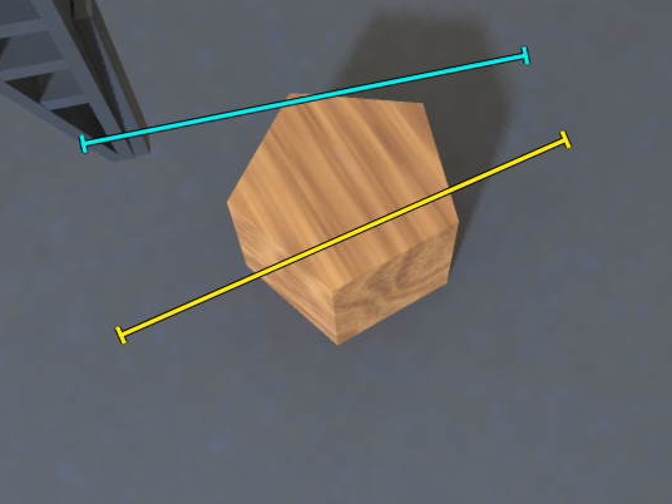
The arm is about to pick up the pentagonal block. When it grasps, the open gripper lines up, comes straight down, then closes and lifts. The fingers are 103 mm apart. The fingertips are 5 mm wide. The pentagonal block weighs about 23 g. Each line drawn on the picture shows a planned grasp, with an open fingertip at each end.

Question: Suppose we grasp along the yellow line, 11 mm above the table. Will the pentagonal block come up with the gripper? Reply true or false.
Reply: true
